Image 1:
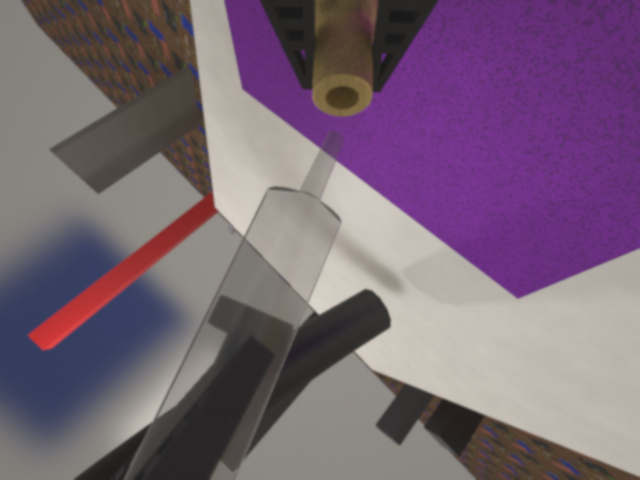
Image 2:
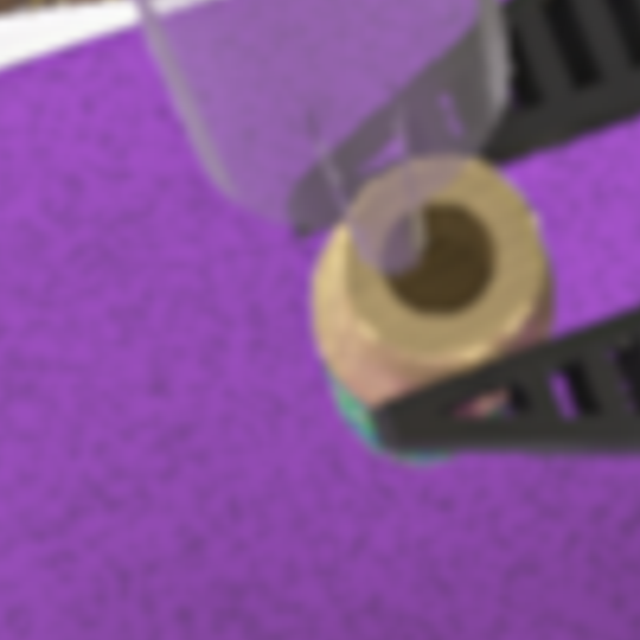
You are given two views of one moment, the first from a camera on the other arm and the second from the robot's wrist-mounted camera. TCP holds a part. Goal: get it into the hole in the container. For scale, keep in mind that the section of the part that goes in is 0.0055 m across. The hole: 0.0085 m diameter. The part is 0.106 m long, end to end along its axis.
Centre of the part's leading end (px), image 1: (336, 136)
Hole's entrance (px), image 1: (342, 98)
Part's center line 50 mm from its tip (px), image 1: (250, 327)
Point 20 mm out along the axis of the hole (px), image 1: (340, 170)
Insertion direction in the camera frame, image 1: [0.04, -0.96, 0.28]
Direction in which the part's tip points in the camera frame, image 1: [0.38, -0.89, 0.25]
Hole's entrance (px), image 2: (439, 259)
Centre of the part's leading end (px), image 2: (391, 243)
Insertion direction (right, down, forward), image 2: [0.16, -0.04, 0.99]
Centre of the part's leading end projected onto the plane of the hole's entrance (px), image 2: (392, 261)
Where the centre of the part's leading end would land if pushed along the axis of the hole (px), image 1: (337, 106)

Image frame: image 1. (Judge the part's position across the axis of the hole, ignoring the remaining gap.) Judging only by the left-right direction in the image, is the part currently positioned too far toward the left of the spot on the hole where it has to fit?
Yes

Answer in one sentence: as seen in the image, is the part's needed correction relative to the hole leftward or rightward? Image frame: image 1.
Its needed correction is rightward.

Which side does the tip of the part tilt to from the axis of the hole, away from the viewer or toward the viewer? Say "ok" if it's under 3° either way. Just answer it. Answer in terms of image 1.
ok

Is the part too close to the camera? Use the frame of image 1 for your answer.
No.

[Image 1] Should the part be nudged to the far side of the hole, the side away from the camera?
No

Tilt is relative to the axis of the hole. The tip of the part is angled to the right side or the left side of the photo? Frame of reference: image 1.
It is angled to the right side.

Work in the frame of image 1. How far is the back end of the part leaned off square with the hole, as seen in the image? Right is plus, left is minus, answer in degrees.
-20°
